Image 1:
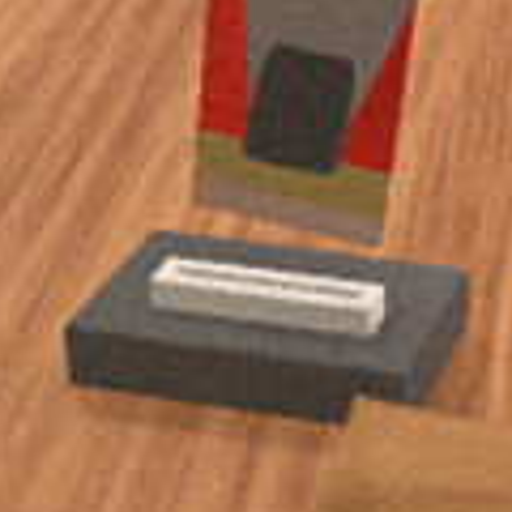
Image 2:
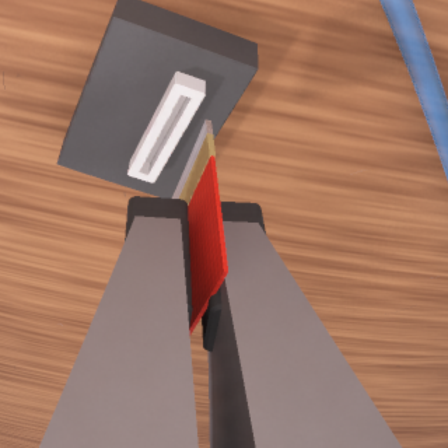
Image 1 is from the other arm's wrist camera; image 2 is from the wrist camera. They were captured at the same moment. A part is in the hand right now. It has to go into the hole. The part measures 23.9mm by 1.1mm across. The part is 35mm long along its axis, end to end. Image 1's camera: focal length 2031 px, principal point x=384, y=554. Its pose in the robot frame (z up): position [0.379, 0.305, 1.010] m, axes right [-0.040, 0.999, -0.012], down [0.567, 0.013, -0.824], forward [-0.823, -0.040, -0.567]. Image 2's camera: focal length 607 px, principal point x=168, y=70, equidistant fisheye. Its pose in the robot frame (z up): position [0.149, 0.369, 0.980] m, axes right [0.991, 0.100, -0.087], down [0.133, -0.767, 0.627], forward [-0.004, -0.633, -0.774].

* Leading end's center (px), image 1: x=286, y=224
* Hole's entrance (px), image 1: x=266, y=281
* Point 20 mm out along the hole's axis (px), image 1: x=258, y=132
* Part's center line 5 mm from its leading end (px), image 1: x=290, y=188
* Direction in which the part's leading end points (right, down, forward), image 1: [-0.13, 0.76, 0.64]
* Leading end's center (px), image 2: x=187, y=169
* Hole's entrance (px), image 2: x=163, y=138
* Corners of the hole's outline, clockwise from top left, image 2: x=181, y=95, x=191, y=99, x=148, y=176, x=139, y=173
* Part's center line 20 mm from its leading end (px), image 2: x=192, y=248
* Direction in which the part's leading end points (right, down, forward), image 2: [-0.02, -0.52, 0.85]
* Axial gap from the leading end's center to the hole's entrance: 10 mm
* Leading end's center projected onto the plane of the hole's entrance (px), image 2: x=190, y=130
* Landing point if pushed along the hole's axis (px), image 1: x=289, y=300
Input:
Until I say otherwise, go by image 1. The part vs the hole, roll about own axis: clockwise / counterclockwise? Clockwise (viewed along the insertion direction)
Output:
Counterclockwise
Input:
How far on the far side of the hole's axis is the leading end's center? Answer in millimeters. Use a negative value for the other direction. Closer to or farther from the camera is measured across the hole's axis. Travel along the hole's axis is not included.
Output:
-6
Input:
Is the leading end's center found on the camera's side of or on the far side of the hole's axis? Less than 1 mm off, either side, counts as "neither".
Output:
Camera's side
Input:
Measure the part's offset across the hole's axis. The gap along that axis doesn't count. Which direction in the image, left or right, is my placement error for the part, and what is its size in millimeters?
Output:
Right, 3 mm
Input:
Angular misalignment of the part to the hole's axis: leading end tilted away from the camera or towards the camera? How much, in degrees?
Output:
6° away
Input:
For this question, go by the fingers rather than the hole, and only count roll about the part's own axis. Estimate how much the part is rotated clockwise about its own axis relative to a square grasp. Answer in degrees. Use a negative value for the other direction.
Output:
13
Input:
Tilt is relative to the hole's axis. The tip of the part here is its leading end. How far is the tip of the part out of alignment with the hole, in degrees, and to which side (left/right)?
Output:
8 degrees, left
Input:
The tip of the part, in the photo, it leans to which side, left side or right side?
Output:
left
